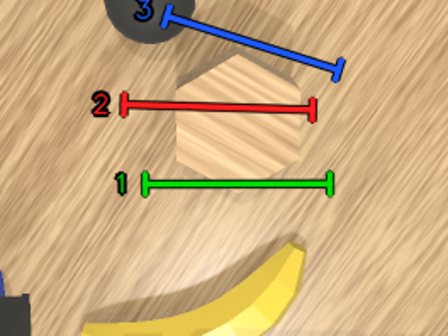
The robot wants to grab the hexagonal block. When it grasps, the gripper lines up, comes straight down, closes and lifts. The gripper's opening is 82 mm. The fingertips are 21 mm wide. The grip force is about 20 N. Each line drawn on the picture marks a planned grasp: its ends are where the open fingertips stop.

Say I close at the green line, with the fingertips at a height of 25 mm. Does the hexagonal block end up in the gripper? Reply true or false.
false
